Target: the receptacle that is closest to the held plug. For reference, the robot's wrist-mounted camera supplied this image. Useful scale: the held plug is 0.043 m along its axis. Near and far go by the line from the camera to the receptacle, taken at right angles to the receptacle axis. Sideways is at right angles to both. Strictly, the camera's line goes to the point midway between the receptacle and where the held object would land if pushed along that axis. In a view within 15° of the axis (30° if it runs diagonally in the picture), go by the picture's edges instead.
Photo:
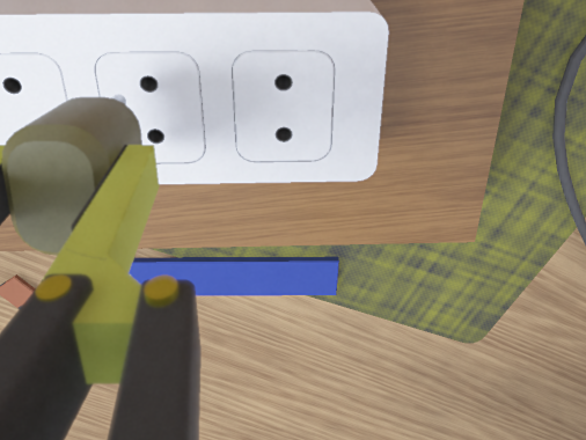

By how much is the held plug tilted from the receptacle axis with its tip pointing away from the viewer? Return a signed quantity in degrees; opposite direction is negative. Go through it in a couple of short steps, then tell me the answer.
Tip at [122, 131]
30 mm back along its center line: [79, 173]
If it were straight, that would be at [87, 191]
The difference has a component of 11.7 px toward the viewer
At about 3.35 px/mm, that's 11.7 / 3.35 = 3.5 mm
Its tail end leans asin(3.5 / 30) = 7° that way, so its tip points away from the viewer
Answer: 7
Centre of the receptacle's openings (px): [152, 110]
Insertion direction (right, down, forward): [-0.03, -0.42, 0.91]
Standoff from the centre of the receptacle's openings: 13.5 mm
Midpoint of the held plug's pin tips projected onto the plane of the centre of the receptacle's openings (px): [134, 111]
